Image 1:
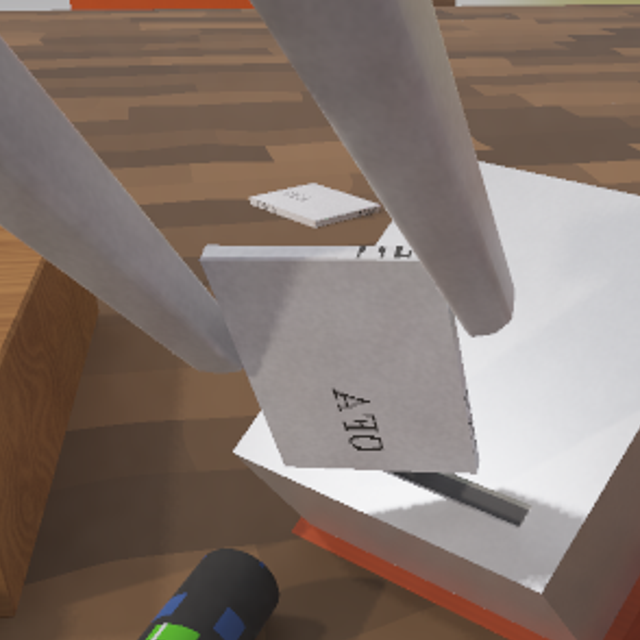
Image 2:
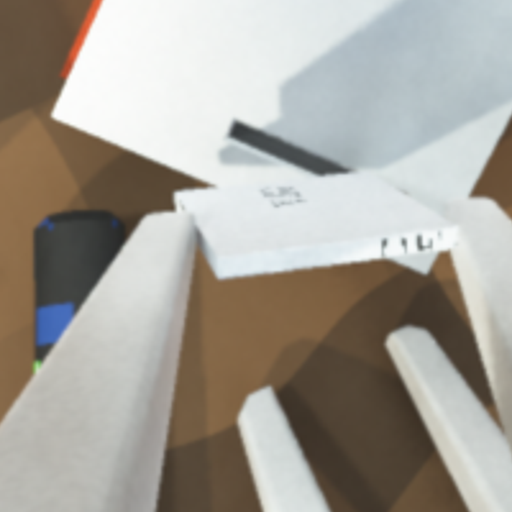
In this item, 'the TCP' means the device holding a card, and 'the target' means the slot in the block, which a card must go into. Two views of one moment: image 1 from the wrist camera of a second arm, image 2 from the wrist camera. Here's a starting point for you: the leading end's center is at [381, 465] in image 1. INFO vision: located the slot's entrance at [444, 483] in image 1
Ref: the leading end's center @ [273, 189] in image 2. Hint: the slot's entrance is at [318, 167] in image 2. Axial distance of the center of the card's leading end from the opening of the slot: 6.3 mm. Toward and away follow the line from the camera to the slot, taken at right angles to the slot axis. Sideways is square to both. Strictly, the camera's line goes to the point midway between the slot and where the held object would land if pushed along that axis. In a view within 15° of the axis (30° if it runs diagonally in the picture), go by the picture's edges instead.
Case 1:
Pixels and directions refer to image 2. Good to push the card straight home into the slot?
No. Tilt the card's tail end 13° to the left and 10° away from the viewer, pivoting on its leading end. Turn it 27° clockwise, as seen from its tail end. Move the card 6 mm to the right. Then push it straight in.
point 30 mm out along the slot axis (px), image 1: [331, 340]
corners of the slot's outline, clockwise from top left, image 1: [377, 446], [527, 508], [517, 525], [367, 461]
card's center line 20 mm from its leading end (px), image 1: [346, 343]
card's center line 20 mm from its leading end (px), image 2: [312, 225]
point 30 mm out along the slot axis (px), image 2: [326, 270]
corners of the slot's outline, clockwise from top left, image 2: [235, 121], [406, 195], [398, 211], [227, 138]
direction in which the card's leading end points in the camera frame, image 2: [-0.30, -0.05, 0.95]
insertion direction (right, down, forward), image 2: [-0.08, -0.23, 0.97]
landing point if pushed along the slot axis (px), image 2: [274, 171]
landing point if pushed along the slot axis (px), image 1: [402, 489]
